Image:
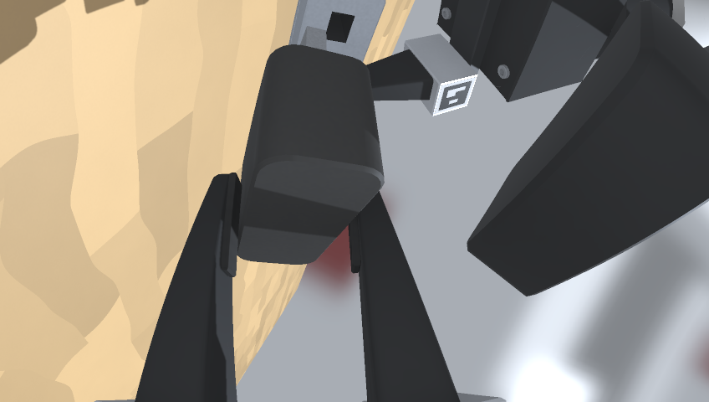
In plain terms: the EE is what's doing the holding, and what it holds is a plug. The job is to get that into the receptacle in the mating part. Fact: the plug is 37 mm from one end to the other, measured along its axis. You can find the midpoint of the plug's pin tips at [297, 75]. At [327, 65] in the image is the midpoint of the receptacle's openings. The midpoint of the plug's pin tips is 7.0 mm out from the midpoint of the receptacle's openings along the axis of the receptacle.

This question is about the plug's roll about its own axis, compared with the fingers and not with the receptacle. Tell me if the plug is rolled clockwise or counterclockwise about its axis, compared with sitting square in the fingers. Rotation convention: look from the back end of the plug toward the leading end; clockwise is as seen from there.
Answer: Clockwise
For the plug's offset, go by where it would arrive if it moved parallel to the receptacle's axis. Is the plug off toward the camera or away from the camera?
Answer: toward the camera
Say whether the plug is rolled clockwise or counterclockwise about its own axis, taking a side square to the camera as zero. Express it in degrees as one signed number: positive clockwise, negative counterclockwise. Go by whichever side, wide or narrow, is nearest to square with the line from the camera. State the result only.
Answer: +13
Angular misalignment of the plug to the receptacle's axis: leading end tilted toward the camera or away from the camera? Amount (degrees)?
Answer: 5 degrees toward
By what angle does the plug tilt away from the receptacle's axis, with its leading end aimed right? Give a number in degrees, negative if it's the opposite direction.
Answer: +3
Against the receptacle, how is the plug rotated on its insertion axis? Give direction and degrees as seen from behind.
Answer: Clockwise 5°
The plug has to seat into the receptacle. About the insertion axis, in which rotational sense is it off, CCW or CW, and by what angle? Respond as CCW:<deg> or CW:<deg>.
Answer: CW:5
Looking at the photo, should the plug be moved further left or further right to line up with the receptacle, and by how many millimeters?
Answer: Further right, 7.2 mm
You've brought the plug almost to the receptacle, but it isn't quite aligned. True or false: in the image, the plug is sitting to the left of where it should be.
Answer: True
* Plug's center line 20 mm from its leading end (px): [295, 145]
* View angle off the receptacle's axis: 35 degrees
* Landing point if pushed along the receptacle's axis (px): [297, 59]
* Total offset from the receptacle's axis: 7.6 mm
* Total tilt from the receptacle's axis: 6 degrees
